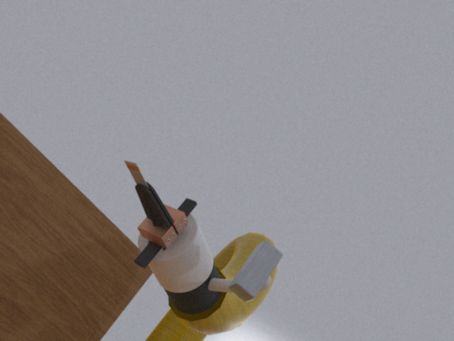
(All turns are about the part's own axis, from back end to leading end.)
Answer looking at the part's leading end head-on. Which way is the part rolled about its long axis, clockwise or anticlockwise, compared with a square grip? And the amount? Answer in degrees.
Anticlockwise, 4°

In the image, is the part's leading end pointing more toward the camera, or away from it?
Toward
